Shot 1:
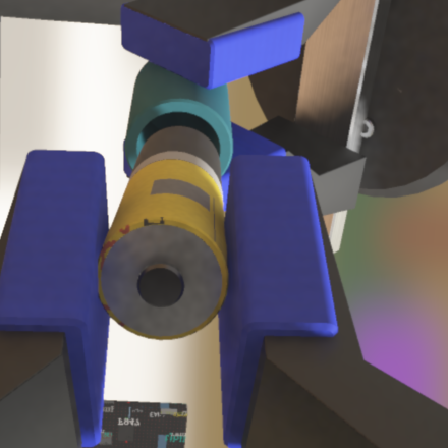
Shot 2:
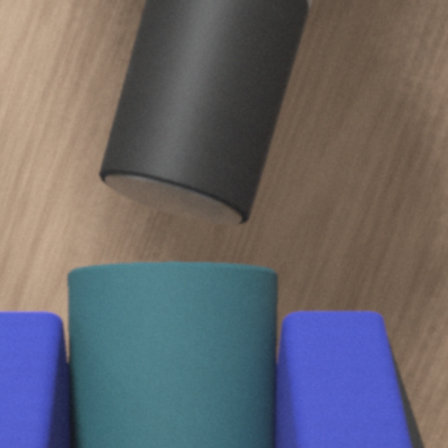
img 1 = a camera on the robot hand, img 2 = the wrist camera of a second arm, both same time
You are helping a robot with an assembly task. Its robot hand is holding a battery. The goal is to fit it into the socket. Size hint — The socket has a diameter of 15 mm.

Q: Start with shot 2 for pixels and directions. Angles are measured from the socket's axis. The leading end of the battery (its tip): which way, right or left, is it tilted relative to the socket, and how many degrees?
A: Left, 16°
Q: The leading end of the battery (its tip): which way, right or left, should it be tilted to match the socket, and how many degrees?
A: Right, 16°
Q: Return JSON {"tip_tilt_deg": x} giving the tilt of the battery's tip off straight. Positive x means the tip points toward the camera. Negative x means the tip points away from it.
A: {"tip_tilt_deg": 2}
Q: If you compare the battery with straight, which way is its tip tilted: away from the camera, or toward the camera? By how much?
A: Toward the camera, 2 degrees
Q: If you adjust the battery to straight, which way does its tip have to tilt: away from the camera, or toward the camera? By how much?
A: Away from the camera, 2 degrees
